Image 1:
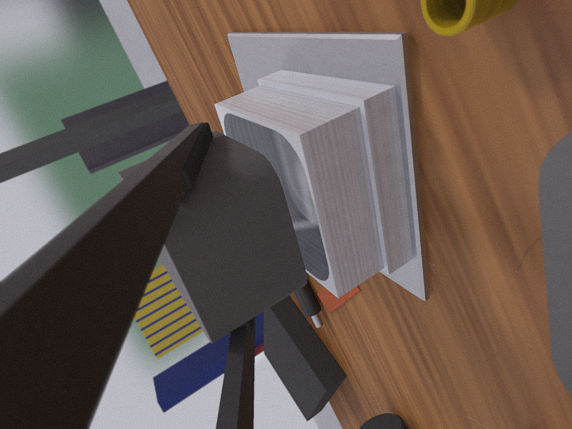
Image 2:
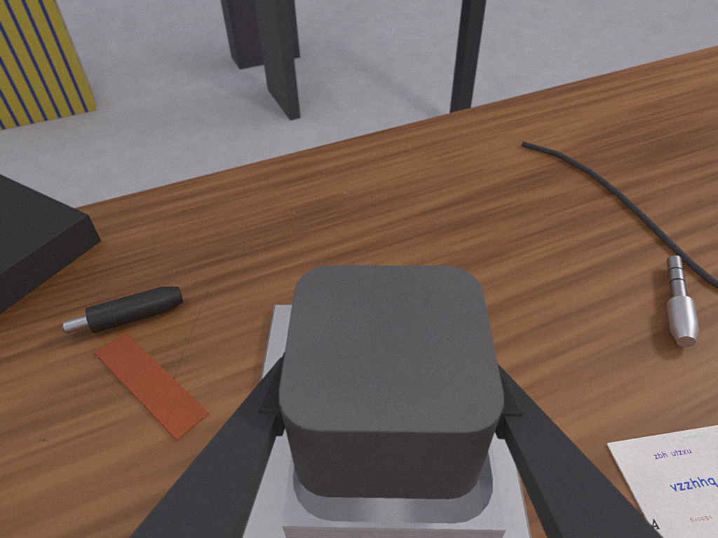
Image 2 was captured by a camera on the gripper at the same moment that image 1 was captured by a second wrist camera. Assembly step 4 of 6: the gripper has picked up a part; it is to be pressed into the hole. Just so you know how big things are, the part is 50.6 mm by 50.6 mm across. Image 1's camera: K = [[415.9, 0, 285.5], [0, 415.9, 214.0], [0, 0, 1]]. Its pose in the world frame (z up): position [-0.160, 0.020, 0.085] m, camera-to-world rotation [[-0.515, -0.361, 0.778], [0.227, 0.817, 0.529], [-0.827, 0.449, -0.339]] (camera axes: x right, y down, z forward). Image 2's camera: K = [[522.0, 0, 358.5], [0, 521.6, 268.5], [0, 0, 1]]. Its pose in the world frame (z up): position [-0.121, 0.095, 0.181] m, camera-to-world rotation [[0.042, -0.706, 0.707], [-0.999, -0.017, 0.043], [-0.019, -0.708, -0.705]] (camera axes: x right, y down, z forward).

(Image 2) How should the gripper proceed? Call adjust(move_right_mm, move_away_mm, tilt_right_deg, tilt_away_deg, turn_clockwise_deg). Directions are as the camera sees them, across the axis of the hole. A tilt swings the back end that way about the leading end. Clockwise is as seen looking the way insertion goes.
adjust(1.6, -1.0, 0, 0, 0)

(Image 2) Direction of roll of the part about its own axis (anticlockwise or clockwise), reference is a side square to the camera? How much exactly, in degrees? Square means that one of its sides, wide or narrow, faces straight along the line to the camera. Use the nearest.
3° anticlockwise
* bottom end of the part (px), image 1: (257, 206)
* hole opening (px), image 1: (272, 196)
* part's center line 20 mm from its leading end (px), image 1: (206, 232)
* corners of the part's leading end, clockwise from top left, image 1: (207, 125), (275, 159), (312, 295), (246, 236)
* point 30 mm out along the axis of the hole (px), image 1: (195, 235)
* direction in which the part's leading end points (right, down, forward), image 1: [0.83, -0.45, 0.34]
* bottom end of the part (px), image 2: (386, 411)
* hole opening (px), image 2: (391, 425)
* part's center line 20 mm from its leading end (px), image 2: (387, 372)
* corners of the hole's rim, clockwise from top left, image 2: (307, 349), (472, 350), (500, 524), (287, 520)
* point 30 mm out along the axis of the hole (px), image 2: (394, 368)
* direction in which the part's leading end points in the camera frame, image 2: [0.02, 0.71, 0.70]
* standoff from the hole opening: 6 mm
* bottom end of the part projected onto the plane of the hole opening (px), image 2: (386, 421)
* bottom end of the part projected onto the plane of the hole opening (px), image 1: (272, 198)
